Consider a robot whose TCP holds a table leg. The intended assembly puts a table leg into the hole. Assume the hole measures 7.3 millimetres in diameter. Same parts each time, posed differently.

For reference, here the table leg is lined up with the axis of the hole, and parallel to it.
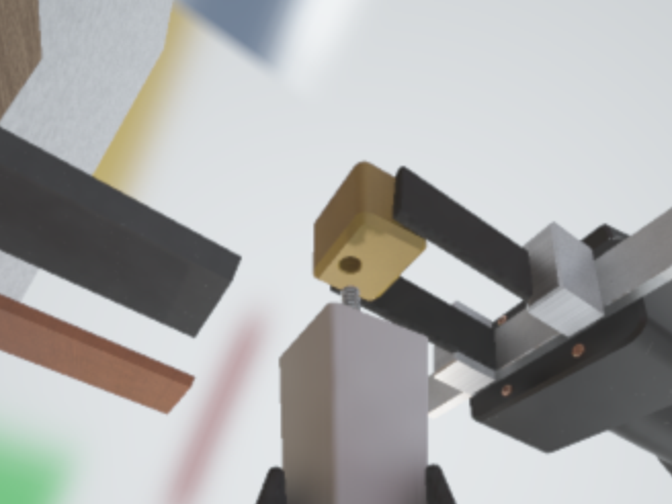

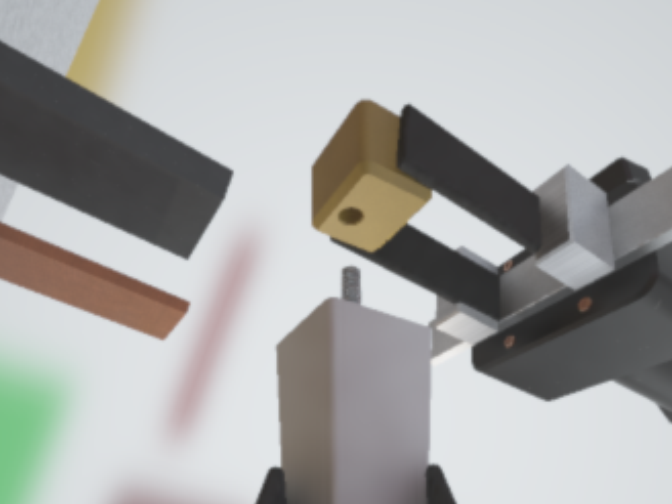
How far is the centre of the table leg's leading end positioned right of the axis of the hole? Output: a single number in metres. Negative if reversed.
0.000
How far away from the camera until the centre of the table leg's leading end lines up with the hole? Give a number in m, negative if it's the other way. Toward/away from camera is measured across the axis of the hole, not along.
0.000
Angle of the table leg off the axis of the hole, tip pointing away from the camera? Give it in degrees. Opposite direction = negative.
0
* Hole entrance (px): (350, 216)
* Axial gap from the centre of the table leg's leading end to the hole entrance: 0.019 m

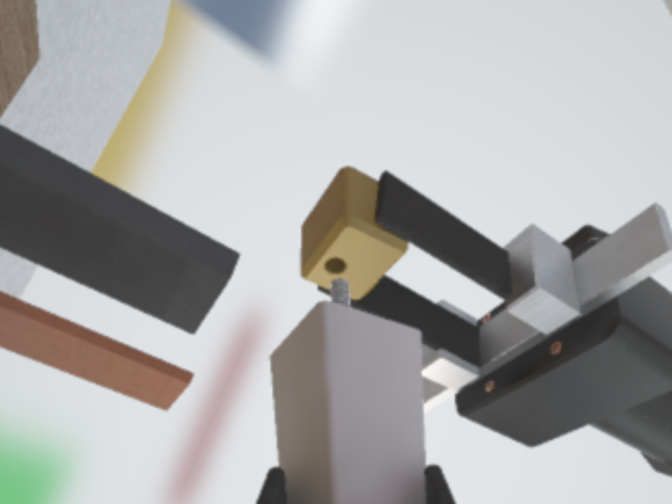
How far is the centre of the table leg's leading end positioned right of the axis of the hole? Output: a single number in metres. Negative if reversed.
+0.001
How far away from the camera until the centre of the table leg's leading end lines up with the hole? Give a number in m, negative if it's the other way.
+0.010
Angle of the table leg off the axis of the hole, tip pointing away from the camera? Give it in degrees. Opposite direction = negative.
-3
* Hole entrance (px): (335, 266)
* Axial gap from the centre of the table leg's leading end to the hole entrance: 0.016 m

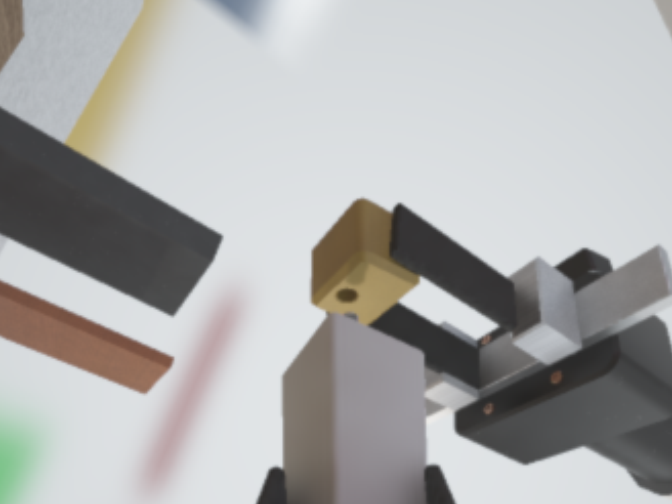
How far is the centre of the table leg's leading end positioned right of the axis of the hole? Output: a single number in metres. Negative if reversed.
+0.001
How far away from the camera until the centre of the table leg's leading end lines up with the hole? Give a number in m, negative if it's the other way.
-0.001
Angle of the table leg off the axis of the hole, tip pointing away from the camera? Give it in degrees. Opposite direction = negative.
+13
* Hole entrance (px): (347, 296)
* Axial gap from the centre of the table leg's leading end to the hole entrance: 0.008 m

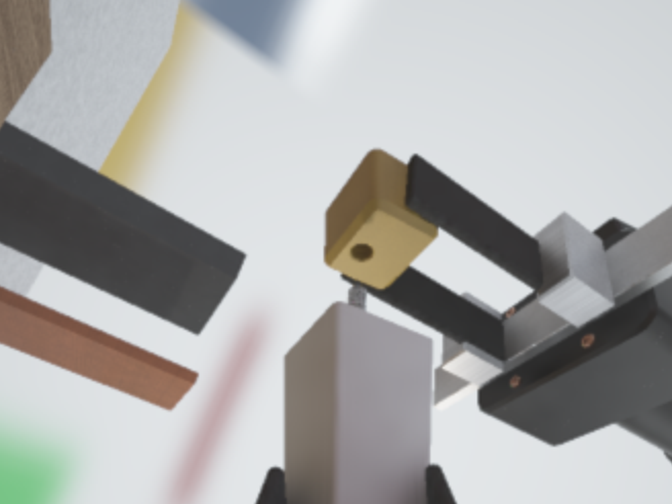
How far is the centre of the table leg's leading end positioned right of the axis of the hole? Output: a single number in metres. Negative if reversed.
-0.002
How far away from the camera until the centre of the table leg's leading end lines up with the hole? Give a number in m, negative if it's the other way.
-0.001
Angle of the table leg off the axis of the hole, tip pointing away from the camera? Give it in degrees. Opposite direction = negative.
0
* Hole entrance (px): (361, 252)
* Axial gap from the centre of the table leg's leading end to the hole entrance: 0.015 m

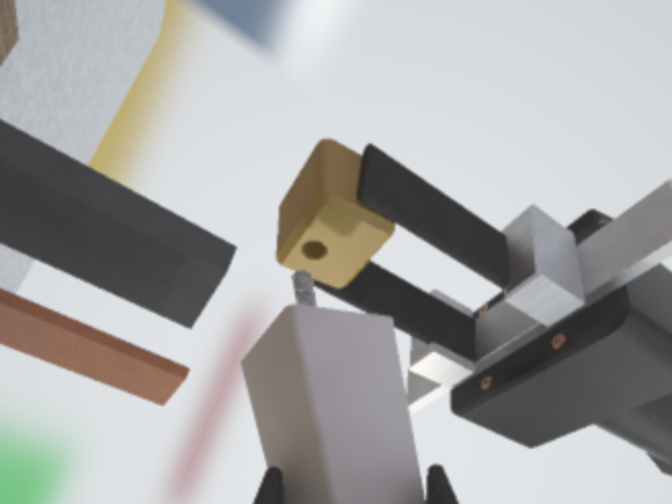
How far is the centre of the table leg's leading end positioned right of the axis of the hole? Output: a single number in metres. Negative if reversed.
-0.004
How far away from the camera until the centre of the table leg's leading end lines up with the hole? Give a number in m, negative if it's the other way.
0.000
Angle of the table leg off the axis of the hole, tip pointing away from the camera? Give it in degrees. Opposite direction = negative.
-7
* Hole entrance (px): (314, 250)
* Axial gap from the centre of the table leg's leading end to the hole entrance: 0.010 m

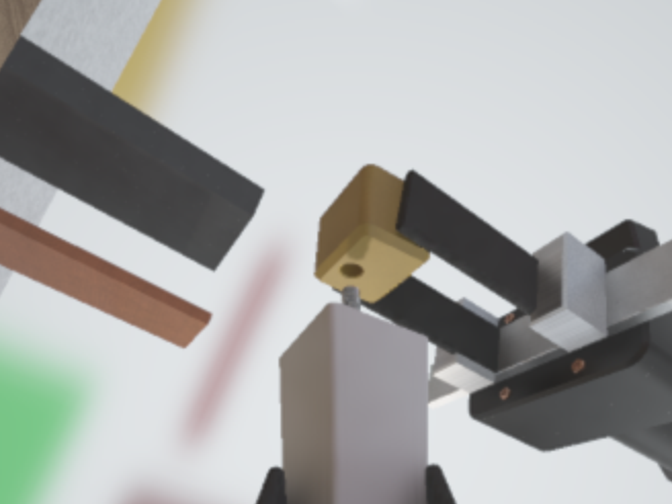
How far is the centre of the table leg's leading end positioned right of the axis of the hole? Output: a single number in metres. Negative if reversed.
0.000
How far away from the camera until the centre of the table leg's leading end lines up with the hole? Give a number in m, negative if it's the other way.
0.000
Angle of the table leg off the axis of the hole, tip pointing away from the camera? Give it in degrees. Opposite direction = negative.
+7
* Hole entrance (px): (351, 271)
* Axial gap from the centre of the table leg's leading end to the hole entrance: 0.008 m

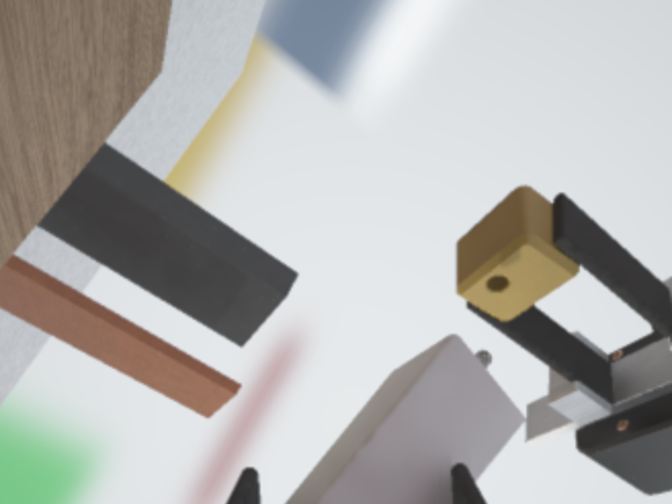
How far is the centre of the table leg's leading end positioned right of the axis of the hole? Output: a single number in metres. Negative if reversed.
-0.005
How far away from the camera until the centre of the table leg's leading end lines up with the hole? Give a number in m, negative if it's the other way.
-0.011
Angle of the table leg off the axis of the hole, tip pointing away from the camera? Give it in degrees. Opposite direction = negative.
+20
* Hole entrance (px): (497, 284)
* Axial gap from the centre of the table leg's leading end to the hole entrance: 0.021 m
